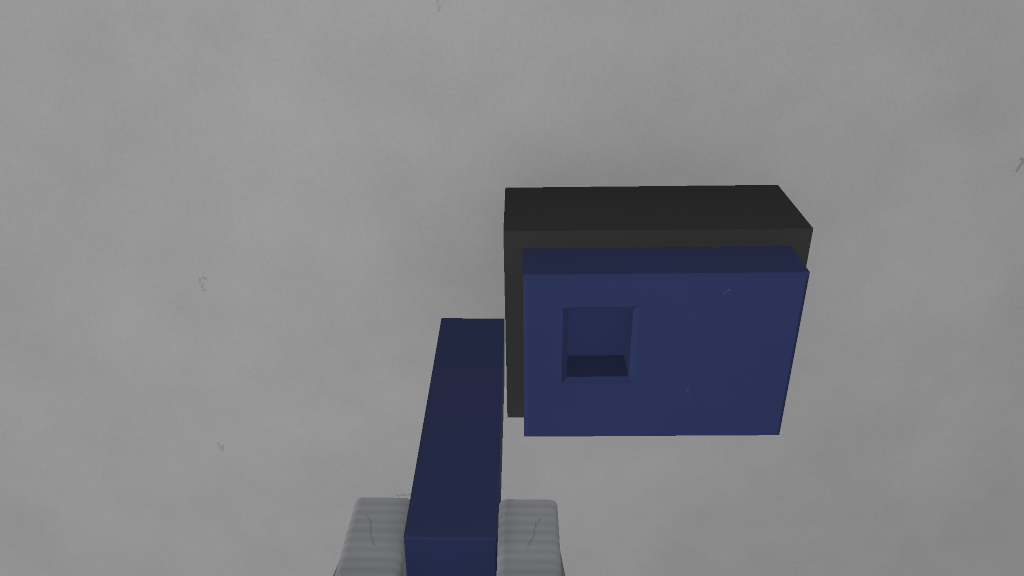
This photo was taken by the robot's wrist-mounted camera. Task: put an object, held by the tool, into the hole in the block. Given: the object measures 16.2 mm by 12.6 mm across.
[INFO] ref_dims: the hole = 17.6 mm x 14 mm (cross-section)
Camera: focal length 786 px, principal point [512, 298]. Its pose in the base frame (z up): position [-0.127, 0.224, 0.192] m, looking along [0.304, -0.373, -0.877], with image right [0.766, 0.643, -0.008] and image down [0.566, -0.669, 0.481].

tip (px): [473, 351]
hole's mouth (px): [599, 346]
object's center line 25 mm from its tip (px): [466, 428]
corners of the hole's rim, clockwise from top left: [568, 312], [634, 311], [629, 379], [567, 380]
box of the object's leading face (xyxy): [441, 317, 504, 384]
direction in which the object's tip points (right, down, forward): [0.01, -0.48, 0.88]
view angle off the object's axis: 33 degrees
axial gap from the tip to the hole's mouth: 11.0 mm
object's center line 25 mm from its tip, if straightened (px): [466, 428]
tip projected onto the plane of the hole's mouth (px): [476, 324]
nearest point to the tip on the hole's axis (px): [604, 374]

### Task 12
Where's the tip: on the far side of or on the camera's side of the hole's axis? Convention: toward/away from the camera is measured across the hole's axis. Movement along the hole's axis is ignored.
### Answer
camera's side

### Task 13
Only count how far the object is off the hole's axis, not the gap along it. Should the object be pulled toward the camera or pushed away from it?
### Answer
pushed

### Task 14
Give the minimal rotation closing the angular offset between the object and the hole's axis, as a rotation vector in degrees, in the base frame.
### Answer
[0, 0, 0]

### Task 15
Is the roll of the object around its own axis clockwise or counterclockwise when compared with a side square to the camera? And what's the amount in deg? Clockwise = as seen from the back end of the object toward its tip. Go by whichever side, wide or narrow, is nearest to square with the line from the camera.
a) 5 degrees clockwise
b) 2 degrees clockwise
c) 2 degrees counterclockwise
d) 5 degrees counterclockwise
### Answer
d

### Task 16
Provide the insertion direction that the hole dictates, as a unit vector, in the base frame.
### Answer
[0.00, 0.00, -1.00]

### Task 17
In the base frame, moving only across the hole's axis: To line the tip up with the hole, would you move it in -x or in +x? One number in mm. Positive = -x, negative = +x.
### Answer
-24.3
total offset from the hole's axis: 27.6 mm
